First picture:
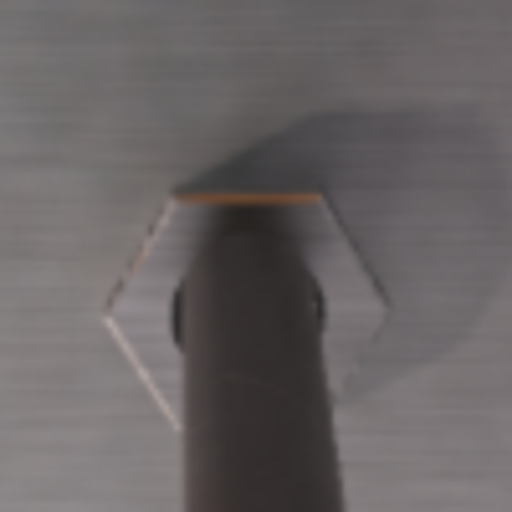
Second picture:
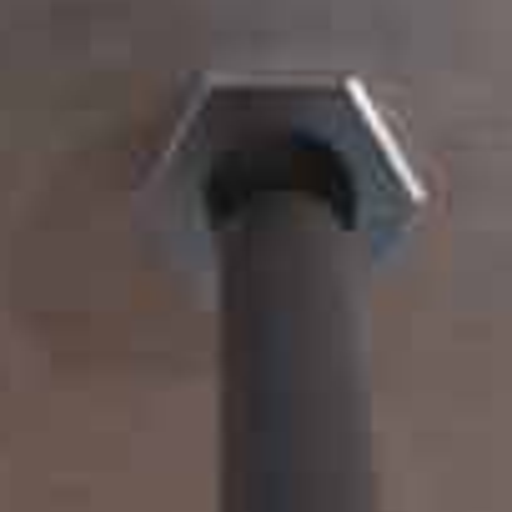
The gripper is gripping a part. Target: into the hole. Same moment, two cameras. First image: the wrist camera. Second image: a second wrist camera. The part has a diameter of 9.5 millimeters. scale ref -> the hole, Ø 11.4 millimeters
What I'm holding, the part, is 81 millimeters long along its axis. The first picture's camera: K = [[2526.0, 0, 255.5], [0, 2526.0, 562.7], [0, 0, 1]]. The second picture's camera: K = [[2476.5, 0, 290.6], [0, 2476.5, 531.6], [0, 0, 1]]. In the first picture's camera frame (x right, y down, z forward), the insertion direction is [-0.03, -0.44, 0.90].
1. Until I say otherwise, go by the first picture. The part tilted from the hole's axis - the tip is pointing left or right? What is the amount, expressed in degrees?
0 degrees
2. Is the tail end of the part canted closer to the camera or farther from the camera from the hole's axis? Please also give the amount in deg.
0 degrees
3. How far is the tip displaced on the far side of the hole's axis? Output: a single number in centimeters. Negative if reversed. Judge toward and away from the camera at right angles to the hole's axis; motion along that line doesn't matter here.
-0.28
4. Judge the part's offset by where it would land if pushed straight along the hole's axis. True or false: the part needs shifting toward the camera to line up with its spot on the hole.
False
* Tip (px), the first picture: (247, 296)
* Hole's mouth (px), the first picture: (248, 317)
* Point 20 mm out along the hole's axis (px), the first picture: (256, 426)
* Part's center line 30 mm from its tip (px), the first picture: (260, 469)
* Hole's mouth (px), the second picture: (280, 202)
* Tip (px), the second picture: (283, 254)
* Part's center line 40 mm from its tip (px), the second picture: (301, 491)
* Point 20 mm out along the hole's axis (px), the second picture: (288, 301)
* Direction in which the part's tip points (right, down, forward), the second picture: [-0.03, -0.44, 0.90]
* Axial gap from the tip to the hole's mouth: 0.32 cm
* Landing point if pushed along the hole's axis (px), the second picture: (282, 239)
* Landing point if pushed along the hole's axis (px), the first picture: (246, 280)
